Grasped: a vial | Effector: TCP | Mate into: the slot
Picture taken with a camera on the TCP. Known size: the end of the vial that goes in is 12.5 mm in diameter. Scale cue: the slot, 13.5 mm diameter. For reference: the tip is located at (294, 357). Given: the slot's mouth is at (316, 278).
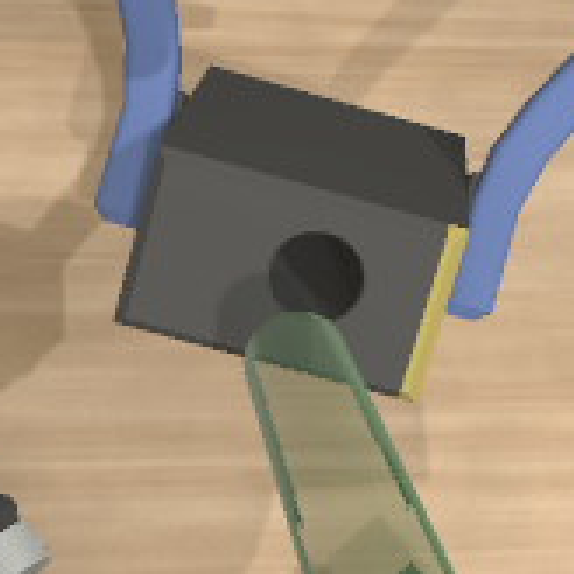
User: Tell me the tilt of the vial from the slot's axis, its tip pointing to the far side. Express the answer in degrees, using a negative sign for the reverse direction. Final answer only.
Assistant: 5

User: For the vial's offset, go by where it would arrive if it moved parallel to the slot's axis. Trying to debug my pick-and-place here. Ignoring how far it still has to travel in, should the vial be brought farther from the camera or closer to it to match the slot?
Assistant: Farther

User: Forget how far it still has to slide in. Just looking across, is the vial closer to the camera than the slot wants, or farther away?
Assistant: closer

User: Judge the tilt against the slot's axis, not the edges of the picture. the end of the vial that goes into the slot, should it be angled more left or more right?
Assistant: right

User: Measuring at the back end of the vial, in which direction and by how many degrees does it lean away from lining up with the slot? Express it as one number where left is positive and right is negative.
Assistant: -11°

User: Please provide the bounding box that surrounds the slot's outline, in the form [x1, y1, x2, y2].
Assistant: [268, 233, 363, 322]

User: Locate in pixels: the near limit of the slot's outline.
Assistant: (326, 234)

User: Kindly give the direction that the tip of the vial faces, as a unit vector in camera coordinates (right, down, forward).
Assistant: [-0.21, -0.19, 0.96]

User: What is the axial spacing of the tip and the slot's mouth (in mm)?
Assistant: 34

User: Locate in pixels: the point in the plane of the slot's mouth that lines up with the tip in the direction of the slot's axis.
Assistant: (315, 267)

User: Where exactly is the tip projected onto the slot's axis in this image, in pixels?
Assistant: (295, 370)
